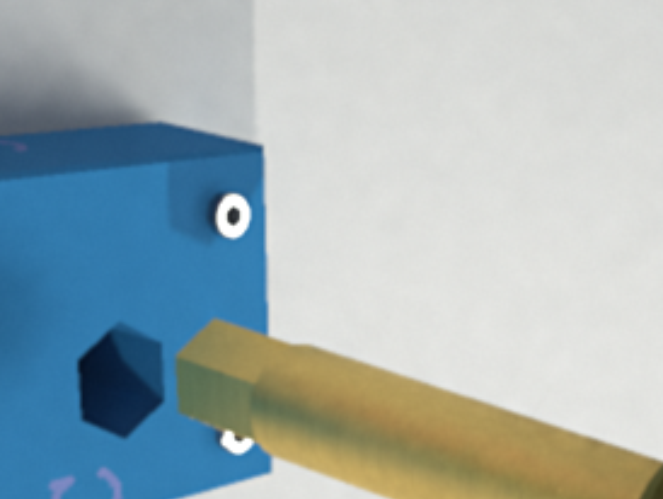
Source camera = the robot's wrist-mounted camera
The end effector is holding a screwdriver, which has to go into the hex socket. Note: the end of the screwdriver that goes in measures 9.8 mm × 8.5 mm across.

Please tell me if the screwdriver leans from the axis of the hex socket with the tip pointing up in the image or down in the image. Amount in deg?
2° up

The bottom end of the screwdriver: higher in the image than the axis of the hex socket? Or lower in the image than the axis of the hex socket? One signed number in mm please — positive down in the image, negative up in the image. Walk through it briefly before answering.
Tip at [212, 372], hex socket at [122, 381]
Gap along the axis ≈ 11.1 mm
Pushed straight in, it lands at [119, 345]
Its miss has a component of 33.7 px up in the image
Scale that way ≈ 11.5 px/mm
Offset = 33.7 / 11.5 = 2.9 mm
So: -2.9

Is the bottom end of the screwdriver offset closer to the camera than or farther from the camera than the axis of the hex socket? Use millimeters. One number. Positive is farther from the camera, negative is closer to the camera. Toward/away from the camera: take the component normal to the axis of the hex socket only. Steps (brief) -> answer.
Tip at [212, 372], hex socket at [122, 381]
Gap along the axis ≈ 11.1 mm
Pushed straight in, it lands at [119, 345]
Its miss has a component of 12.2 px closer to the camera
Scale that way ≈ 9.1 px/mm
Offset = 12.2 / 9.1 = 1.3 mm
So: -1.3

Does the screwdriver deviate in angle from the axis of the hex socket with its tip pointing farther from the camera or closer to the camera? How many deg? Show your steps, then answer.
Tip at [212, 372]
30 mm back along its center line: [478, 465]
If it were straight, that would be at [488, 455]
The difference has a component of 6.4 px closer to the camera
At about 7.98 px/mm, that's 6.4 / 7.98 = 0.8 mm
Its back end leans asin(0.8 / 30) = 2° that way, so its tip points farther from the camera
So: 2° farther

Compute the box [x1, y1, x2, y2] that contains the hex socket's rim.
[77, 323, 164, 437]

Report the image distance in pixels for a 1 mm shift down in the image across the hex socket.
11.4

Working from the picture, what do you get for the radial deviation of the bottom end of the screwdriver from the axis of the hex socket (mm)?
3.2
